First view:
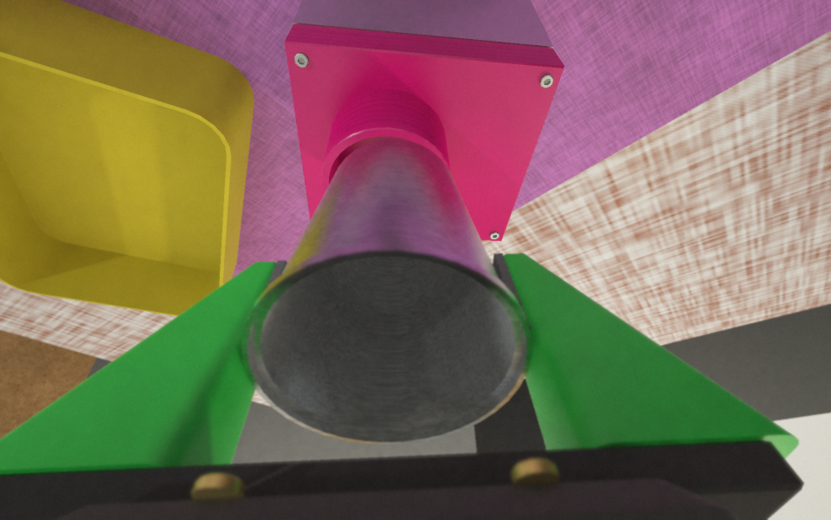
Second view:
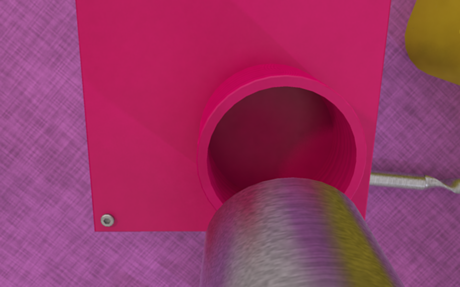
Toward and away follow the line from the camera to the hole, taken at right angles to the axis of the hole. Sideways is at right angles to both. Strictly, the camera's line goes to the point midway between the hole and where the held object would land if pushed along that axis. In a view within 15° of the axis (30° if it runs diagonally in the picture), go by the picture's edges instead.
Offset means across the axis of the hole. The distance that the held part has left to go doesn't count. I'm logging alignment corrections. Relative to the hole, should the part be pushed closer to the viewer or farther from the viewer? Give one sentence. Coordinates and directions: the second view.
It should be pushed closer to the viewer.

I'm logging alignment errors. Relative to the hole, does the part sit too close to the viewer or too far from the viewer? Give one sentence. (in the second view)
It sits too far from the viewer.

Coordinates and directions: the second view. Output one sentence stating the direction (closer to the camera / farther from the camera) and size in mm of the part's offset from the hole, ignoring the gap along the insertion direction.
The part is 11.7 mm farther from the camera.

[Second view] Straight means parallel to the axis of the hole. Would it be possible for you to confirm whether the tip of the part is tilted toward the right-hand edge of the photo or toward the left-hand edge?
It is tilted toward the right-hand edge.

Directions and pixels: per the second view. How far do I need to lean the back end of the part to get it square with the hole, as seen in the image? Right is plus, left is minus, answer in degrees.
4°

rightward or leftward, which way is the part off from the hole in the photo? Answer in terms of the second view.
leftward

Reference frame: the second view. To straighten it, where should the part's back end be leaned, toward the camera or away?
It should be leaned toward the camera.

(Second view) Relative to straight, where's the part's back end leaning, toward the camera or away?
It's leaning away from the camera.
